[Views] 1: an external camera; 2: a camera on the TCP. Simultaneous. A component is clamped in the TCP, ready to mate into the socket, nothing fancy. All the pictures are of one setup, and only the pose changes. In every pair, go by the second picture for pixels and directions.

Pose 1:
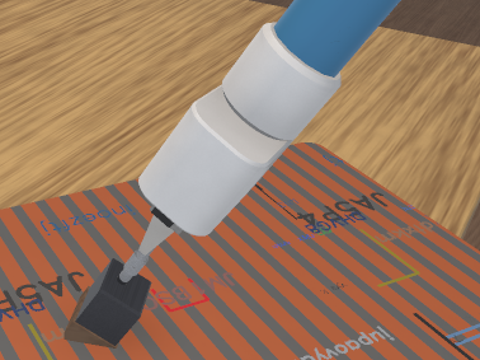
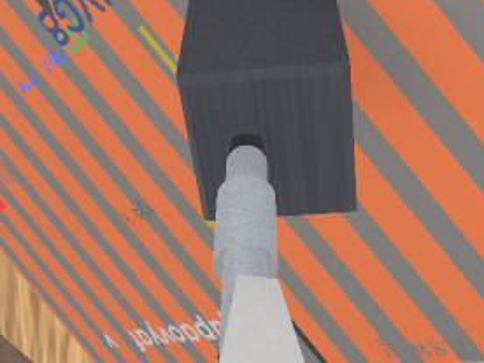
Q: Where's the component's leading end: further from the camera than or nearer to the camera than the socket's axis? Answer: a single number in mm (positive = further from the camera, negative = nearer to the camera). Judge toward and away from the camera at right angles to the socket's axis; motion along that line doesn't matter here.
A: 0.0
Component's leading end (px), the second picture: (246, 158)
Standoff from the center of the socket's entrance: 2.3 mm

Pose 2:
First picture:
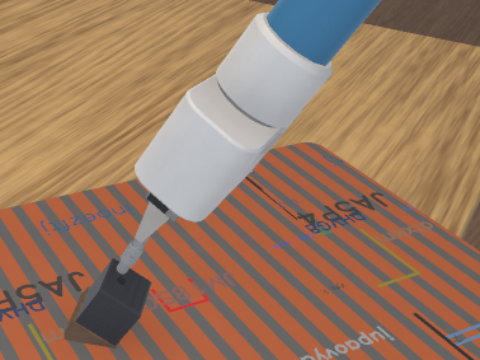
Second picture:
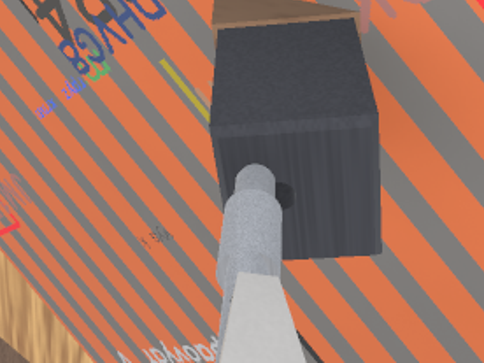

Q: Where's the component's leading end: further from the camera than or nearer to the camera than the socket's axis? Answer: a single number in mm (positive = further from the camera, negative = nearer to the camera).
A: -6.5
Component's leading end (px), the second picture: (256, 178)
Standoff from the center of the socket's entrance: 1.3 mm
